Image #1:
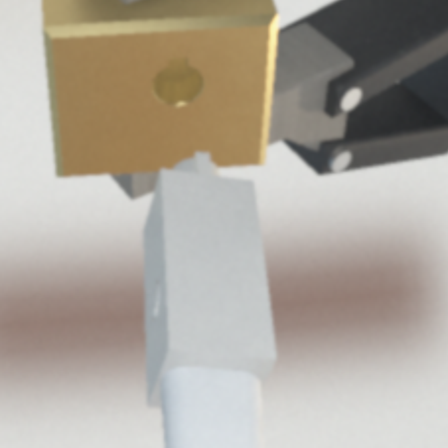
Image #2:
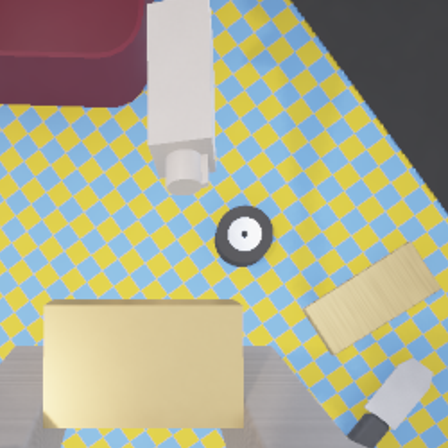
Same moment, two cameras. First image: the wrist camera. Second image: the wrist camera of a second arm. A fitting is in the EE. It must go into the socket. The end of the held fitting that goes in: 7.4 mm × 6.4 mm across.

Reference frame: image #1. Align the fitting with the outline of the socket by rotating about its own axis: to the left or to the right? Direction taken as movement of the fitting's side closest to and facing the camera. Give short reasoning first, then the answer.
Across its tip, its midline runs from (170, 172) to (219, 178)
Matched to the socket, that would run from (169, 176) to (220, 175)
So it's rolled about 12° to the right
So: left
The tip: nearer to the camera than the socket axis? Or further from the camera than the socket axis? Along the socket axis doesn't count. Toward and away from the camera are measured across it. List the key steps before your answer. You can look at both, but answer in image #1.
Image #1: tip at (194, 175), socket at (178, 85)
Image #2: tip at (184, 187), socket at (164, 314)
Let g be the gap along the axis, d the offset away from image #1's camera, and s the offset to the right in image #1
s ≈ 0.2 mm
In image #1 it looks 11.4 mm out along the axis: 0.63 g + 0.77 d = 11.4
In image #2 it looks 22.0 mm out along the axis: 0.98 g + 0.03 d + 0.17 s = 22.0
Solving: g = 22.5 mm, d = -3.6 mm
So: nearer
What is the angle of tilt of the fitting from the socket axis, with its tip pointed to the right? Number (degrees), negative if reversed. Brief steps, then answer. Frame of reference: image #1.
Tip at (194, 175)
30 mm back along its center line: (209, 375)
If it were straight, that would be at (225, 373)
The difference has a component of 15.8 px to the left
At about 9.57 px/mm, that's 15.8 / 9.57 = 1.7 mm
Its back end leans asin(1.7 / 30) = 3° that way, so its tip points to the right
So: 3
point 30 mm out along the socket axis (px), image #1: (203, 240)
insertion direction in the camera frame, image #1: [-0.01, -0.67, 0.75]
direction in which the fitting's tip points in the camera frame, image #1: [0.04, -0.67, 0.74]
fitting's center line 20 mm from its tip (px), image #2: (182, 81)
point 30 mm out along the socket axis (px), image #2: (163, 144)
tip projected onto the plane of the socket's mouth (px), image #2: (184, 314)
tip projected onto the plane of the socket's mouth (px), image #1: (176, 65)
